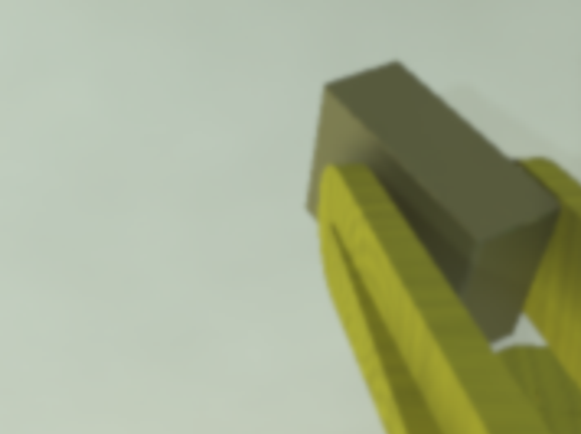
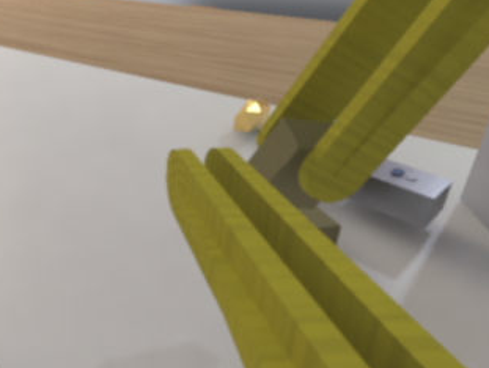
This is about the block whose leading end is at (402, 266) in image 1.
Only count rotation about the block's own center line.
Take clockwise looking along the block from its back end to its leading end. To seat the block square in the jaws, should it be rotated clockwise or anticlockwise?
Clockwise
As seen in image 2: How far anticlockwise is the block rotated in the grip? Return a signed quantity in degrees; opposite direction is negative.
-22.8
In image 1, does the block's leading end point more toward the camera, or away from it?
Away
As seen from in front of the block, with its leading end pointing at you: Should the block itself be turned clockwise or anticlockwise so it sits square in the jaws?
Anticlockwise
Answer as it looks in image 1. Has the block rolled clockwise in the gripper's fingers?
No
